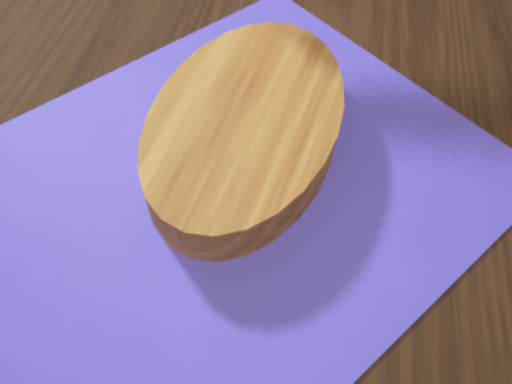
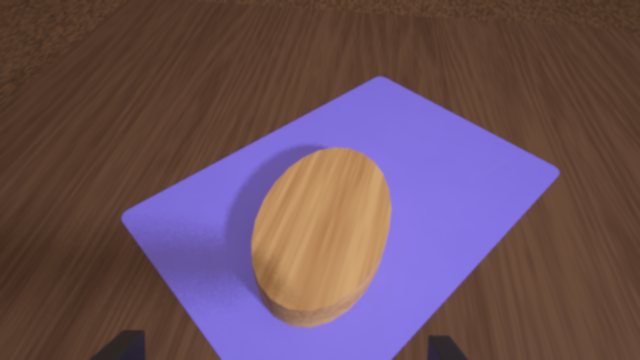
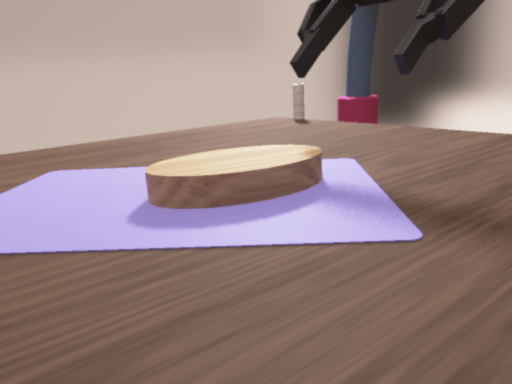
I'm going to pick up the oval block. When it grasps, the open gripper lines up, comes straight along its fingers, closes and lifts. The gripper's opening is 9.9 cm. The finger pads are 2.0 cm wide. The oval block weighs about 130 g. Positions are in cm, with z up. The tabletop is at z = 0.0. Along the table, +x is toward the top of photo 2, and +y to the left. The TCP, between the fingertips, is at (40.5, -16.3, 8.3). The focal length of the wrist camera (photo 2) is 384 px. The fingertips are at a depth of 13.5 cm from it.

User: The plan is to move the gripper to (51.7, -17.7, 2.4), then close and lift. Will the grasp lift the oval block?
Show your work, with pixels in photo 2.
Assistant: Open fingertips: (247, 215) and (395, 218)
Their height above the table: 2.4 cm
Way in: clear.
The fingers overlap it by 0.9 cm from their tips.
Width at the pads: 8.9 cm
Once gripped, the pads press on it about 10° from head-on.
Weight: about 130 g
Center of mass: (324, 224)
The pads can hold that.
Answer: Yes.

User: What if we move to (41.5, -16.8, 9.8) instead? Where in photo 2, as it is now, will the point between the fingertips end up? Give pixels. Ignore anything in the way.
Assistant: (301, 314)

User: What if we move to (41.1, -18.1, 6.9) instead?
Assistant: (334, 356)
